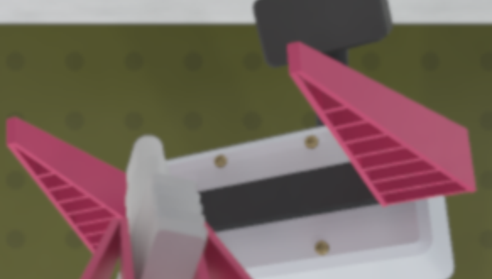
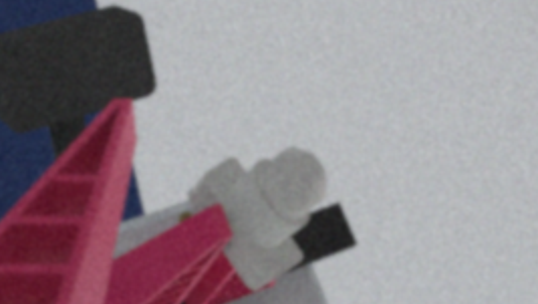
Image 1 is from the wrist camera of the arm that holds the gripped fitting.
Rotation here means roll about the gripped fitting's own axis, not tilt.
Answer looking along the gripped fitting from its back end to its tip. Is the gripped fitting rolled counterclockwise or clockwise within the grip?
Clockwise

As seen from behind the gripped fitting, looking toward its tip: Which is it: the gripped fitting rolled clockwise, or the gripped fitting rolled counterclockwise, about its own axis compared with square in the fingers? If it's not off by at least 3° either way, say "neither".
Clockwise

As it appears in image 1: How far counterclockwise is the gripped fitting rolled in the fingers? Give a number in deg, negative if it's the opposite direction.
-13
